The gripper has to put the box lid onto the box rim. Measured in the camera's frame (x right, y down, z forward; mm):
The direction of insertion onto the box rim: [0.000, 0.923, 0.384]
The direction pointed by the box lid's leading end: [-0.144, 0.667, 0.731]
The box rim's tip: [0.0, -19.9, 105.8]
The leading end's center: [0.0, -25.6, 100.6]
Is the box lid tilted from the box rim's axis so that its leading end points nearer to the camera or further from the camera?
Further
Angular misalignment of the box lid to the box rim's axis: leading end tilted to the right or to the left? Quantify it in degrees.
Left, 8°
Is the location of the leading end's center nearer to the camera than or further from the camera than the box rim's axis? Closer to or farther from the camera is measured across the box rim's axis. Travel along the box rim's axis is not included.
Nearer
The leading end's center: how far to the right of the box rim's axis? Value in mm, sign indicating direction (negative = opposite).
0
